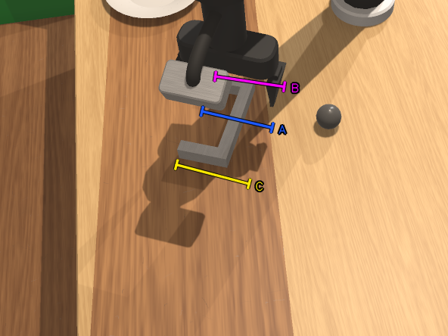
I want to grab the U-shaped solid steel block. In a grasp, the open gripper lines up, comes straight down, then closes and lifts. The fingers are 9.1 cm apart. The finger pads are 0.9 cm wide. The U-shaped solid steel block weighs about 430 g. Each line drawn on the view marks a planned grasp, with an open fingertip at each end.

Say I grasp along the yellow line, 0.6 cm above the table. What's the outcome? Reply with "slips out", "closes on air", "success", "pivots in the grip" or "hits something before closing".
closes on air
